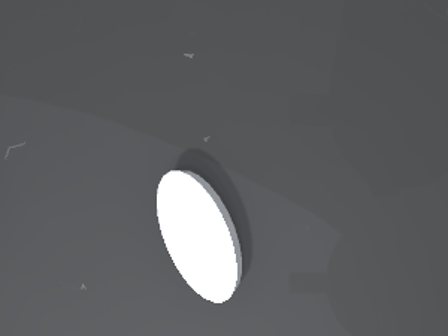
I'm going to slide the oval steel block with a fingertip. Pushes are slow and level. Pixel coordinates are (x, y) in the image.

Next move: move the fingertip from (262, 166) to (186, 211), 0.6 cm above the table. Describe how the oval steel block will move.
It slides, and turns counterclockwise by about 40° (seen from above).
